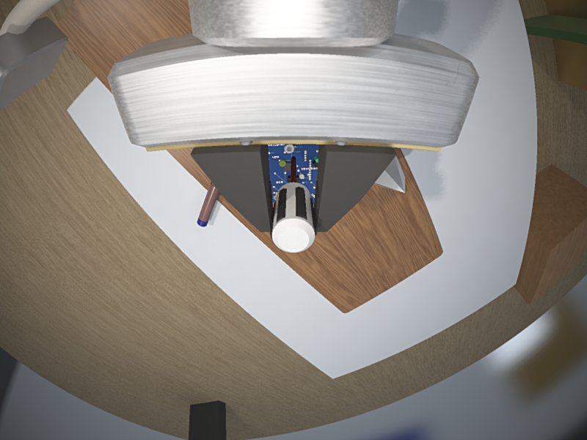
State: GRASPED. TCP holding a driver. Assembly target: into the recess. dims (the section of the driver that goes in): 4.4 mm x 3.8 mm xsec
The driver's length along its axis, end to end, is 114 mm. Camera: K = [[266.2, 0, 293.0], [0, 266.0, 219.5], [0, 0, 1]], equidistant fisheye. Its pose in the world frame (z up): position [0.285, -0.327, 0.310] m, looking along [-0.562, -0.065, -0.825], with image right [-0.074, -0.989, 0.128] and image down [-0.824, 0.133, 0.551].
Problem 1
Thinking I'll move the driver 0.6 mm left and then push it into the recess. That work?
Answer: No. Tilt the driver's back end 7° right and 3° to the far side, pivoting on its tip. Then make that move, and guide it straight in.
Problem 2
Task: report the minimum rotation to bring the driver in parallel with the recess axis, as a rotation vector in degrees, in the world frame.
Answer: [7, -1, 0]
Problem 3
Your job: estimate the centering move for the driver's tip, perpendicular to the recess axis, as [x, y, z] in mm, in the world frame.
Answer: [0.1, 0.6, 0.0]
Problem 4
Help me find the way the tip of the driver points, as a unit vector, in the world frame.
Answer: [-0.02, -0.13, -0.99]
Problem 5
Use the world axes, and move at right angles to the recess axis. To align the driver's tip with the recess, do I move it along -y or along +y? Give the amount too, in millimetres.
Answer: 0.6 mm +y
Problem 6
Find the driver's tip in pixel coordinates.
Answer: (293, 158)
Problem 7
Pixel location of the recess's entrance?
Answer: (289, 149)
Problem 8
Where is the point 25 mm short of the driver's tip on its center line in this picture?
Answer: (293, 169)
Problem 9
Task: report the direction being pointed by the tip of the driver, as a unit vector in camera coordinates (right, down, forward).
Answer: [0.00, -0.55, 0.83]
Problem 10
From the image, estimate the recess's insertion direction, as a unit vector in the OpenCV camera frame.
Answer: [-0.13, -0.55, 0.82]
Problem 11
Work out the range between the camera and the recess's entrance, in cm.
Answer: 25.3 cm
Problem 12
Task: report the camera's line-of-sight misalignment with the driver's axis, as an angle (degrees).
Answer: 20
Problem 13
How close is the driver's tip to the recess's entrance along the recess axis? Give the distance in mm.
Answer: Unclear at this size: about 20 to 46 mm. A closer look would settle it.
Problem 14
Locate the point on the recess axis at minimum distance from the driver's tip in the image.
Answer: (292, 158)
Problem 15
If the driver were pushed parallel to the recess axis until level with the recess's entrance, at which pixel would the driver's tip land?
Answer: (290, 149)
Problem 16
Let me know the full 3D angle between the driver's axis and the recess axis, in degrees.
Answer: 7
